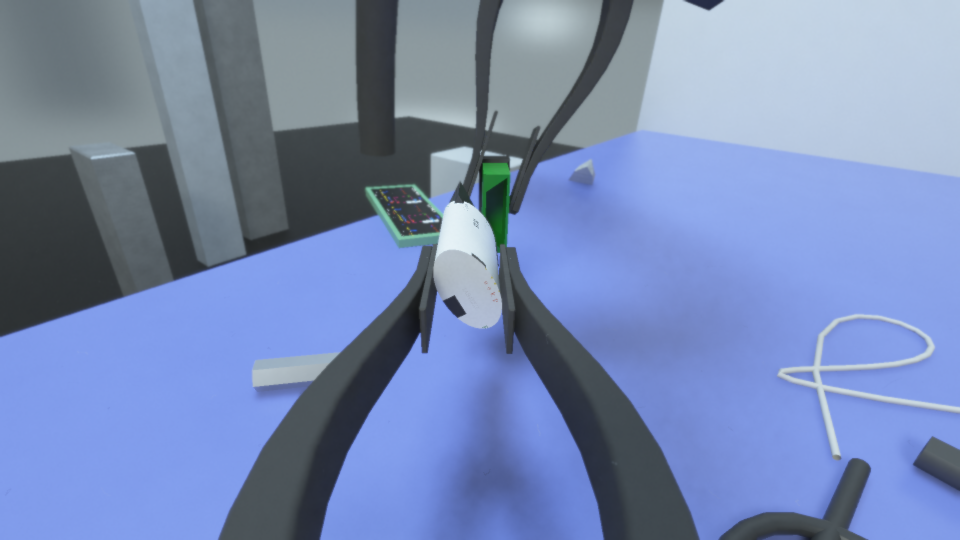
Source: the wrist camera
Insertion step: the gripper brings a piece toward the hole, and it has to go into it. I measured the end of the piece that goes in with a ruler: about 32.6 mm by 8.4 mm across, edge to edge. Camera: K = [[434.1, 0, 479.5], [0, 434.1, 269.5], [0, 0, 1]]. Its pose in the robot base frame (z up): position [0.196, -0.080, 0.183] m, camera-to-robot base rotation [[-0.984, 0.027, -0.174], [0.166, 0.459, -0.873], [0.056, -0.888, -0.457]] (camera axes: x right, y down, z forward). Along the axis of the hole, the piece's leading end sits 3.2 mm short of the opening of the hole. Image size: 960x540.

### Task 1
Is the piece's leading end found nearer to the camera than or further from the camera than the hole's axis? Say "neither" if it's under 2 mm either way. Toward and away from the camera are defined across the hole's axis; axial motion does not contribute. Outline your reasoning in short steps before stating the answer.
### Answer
Tip at (470, 216), hole at (495, 215)
Gap along the axis ≈ 3.2 mm
Pushed straight in, it lands at (470, 213)
Its miss has a component of 3.3 px nearer to the camera
Scale that way ≈ 2.21 px/mm
Offset = 3.3 / 2.21 = 1.5 mm
Final answer: neither

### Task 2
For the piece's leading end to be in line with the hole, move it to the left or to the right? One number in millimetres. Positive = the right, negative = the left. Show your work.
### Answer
Tip at (470, 216), hole at (495, 215)
Gap along the axis ≈ 3.2 mm
Pushed straight in, it lands at (470, 213)
Its miss has a component of 25.3 px to the left
Scale that way ≈ 2.33 px/mm
Offset = 25.3 / 2.33 = 10.9 mm
Final answer: 10.9

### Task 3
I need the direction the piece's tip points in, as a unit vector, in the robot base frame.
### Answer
[-0.16, -0.99, -0.01]

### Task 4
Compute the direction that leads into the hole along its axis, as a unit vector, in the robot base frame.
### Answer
[-0.15, -0.99, -0.01]

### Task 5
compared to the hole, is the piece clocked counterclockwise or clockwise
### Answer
counterclockwise

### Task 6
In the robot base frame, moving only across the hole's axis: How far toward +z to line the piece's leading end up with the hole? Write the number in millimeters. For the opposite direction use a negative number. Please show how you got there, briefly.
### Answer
Move to the right ≈ 10.9 mm, along [-0.98, 0.15, 0.12]
Move further from the camera ≈ 1.5 mm, along [-0.11, 0.03, -0.99]
z: 10.9 × 0.12 + 1.5 × -0.99 = -0.2 mm
Final answer: -0.2

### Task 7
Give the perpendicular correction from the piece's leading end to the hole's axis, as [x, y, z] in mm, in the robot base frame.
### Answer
[-10.9, 1.7, -0.2]

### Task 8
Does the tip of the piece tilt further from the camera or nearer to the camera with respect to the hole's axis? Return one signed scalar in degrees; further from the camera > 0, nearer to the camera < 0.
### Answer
0

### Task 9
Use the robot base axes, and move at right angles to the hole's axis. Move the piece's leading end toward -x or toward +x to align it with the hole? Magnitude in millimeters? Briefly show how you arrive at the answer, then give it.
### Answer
Move to the right ≈ 10.9 mm, along [-0.98, 0.15, 0.12]
Move further from the camera ≈ 1.5 mm, along [-0.11, 0.03, -0.99]
x: 10.9 × -0.98 + 1.5 × -0.11 = -10.8 mm
Final answer: 10.8 mm -x

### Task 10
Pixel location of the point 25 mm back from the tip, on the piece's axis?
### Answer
(469, 239)

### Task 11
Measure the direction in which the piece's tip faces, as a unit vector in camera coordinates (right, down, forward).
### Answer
[-0.01, -0.45, 0.89]

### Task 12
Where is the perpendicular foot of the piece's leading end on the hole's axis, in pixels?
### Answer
(496, 217)
